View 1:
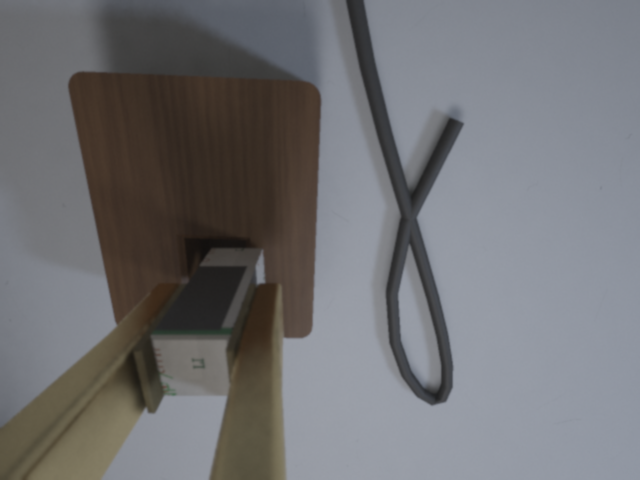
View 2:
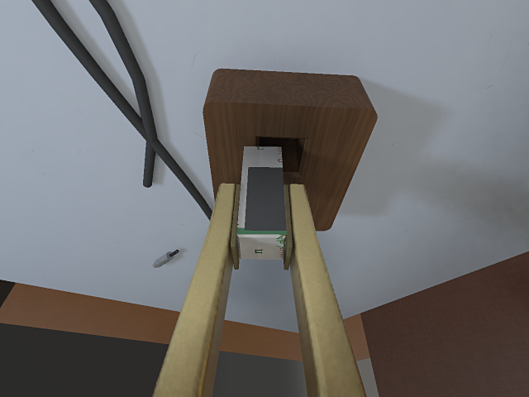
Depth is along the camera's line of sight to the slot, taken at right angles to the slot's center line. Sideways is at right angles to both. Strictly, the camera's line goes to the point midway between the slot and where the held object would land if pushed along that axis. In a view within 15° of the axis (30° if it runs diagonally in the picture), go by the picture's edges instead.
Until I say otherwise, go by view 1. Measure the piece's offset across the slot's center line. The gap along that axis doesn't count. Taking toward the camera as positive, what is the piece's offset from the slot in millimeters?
5 mm
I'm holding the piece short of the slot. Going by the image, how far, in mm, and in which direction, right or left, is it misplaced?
8 mm, right
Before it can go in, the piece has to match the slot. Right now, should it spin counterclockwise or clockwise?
clockwise
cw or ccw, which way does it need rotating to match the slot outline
cw
